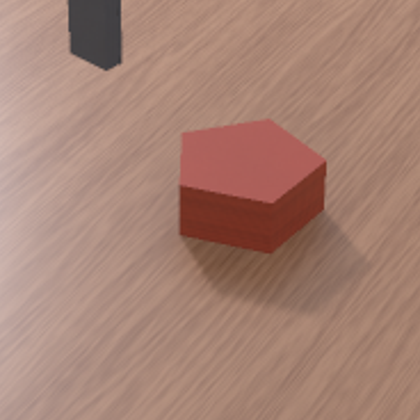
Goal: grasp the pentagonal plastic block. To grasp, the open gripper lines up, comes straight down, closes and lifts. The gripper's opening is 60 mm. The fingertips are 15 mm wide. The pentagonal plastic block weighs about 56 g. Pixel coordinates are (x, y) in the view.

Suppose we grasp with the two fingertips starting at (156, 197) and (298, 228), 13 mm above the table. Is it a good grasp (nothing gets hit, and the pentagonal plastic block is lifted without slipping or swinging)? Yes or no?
Yes
